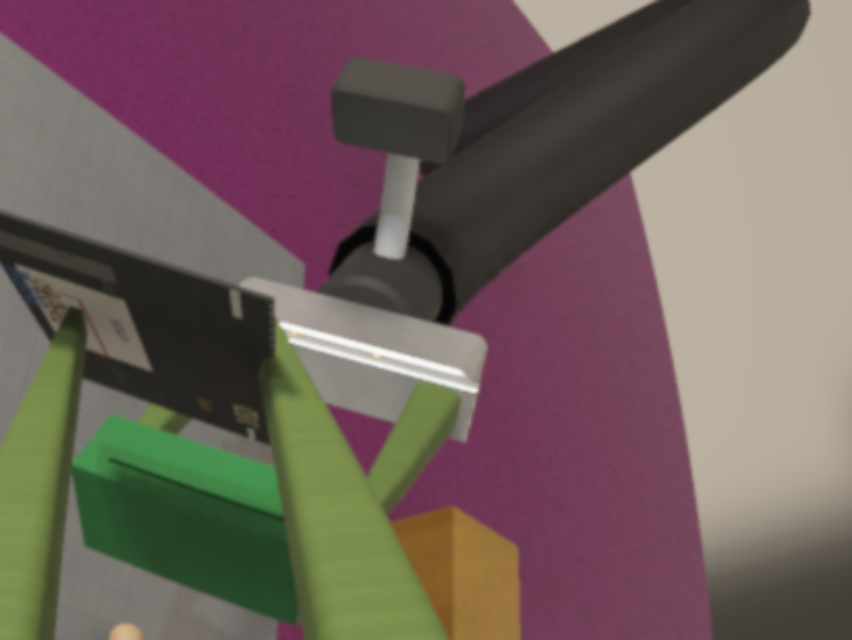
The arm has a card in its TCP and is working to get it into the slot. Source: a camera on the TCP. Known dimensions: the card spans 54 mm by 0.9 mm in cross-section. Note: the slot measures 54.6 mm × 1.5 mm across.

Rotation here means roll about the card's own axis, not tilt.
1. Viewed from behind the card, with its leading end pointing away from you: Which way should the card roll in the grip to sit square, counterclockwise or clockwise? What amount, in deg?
counterclockwise, 24°
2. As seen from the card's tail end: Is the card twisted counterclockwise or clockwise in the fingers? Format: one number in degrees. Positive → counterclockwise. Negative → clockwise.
-24
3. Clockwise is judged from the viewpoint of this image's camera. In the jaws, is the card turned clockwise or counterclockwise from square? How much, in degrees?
clockwise, 24°
